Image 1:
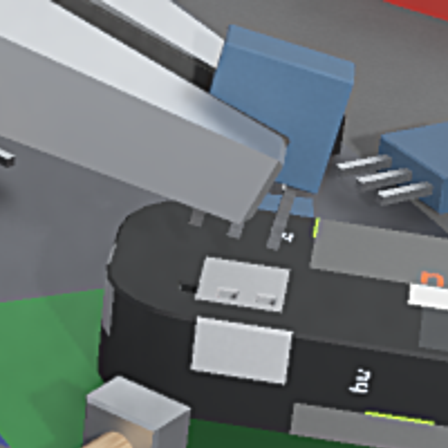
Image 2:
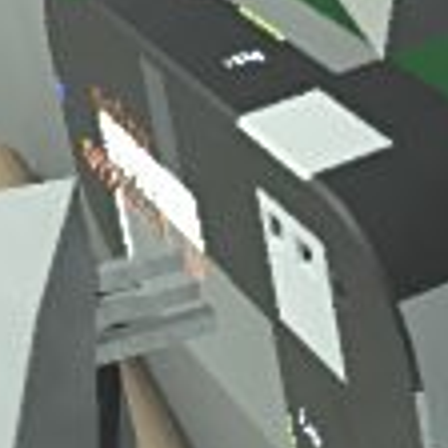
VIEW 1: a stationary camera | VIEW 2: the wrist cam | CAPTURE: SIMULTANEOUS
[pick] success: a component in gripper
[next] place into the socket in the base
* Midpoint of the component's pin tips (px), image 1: (234, 234)
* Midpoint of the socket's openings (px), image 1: (226, 292)
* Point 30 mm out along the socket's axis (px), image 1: (253, 76)
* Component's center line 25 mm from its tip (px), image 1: (289, 58)
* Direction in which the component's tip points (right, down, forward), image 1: [-0.30, 0.77, 0.56]
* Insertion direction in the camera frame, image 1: [-0.14, 0.81, 0.57]
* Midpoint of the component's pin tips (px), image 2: (197, 285)
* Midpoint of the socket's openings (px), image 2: (304, 256)
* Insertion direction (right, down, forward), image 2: [0.91, -0.28, 0.30]
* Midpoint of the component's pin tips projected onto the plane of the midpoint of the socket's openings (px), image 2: (302, 245)
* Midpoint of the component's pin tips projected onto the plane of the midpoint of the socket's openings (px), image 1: (226, 296)
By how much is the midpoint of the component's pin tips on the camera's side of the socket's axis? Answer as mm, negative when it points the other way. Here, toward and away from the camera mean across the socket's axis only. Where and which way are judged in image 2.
+0.5
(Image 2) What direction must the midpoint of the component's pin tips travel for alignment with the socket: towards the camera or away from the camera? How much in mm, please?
Away, 0.5 mm
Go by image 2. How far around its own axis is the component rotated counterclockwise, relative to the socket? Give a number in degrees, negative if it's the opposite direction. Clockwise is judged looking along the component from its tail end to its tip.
+2
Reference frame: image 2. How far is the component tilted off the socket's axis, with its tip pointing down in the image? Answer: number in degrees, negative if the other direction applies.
+5
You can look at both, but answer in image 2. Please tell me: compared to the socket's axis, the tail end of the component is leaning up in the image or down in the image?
Up
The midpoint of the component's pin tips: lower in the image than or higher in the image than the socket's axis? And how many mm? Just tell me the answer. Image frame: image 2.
Higher, 0.9 mm
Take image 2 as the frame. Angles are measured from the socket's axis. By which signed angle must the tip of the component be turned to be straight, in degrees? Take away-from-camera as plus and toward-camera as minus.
+8°
